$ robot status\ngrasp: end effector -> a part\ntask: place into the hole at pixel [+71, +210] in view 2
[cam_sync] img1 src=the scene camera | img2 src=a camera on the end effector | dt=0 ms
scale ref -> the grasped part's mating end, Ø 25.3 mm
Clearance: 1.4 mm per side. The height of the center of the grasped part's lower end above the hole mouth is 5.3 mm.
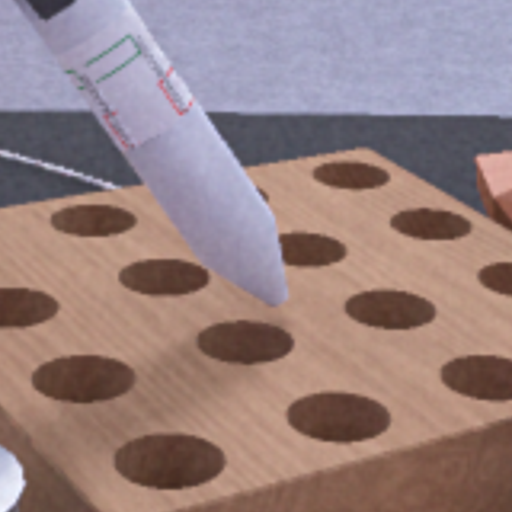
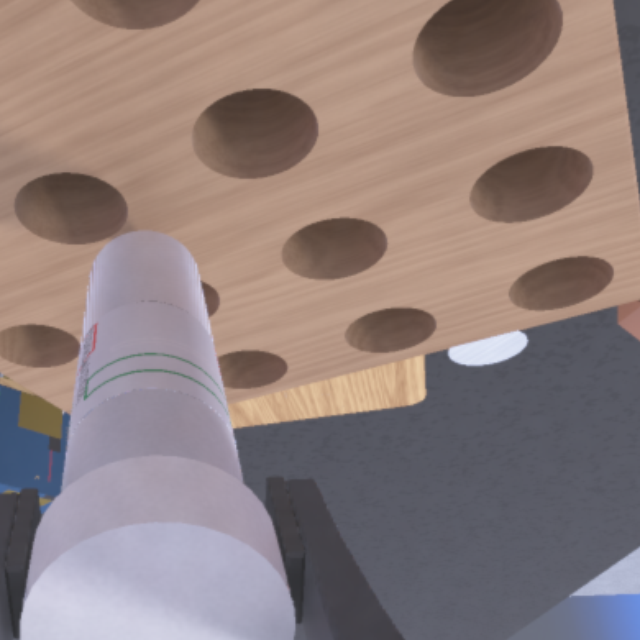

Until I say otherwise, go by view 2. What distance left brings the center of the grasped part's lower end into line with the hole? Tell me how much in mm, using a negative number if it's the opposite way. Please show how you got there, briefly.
Tip at (143, 250), hole at (71, 210)
Gap along the axis ≈ 5.3 mm
Pushed straight in, it lands at (143, 234)
Its miss has a component of 72.4 px right
Scale that way ≈ 3.96 px/mm
Offset = 72.4 / 3.96 = 18.3 mm
So: 18.3

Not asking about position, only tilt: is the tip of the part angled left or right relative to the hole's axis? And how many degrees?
1 deg right

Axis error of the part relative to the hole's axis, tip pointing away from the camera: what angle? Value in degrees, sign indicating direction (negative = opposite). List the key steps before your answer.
If it were straight, the part would be seen about 54° from end-on
It's seen about 19° from end-on
Its back end leans 54 - 19 = 35° towards the camera, so its tip points away from the camera
So: 35

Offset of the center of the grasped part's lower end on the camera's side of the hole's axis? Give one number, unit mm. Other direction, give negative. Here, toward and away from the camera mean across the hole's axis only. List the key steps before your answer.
View 2: tip at (143, 250), hole at (71, 210)
View 1: tip at (279, 300), hole at (245, 341)
Let g be the gap along the axis, d the offset away from view 2's camera, and s the offset to the right in view 2
s ≈ 18.3 mm
In view 2 it looks 8.6 mm out along the axis: 0.78 g + 0.63 d - 0.04 s = 8.6
In view 1 it looks 9.8 mm across the axis (right is positive): 1.0 d + 0.08 s = 9.8
Solving: g = 5.2 mm, d = 8.3 mm
So: -8.3
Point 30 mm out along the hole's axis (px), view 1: (248, 245)
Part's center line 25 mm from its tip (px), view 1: (233, 233)
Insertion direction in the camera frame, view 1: [-0.07, 0.89, 0.44]
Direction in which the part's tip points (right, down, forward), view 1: [0.51, 0.77, 0.39]
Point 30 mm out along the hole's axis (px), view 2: (65, 313)
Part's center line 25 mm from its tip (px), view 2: (144, 286)
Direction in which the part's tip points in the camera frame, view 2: [-0.04, -0.40, 0.92]
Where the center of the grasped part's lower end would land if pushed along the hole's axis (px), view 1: (279, 316)

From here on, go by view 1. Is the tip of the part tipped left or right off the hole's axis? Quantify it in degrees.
35 deg right

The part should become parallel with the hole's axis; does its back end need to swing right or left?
Right
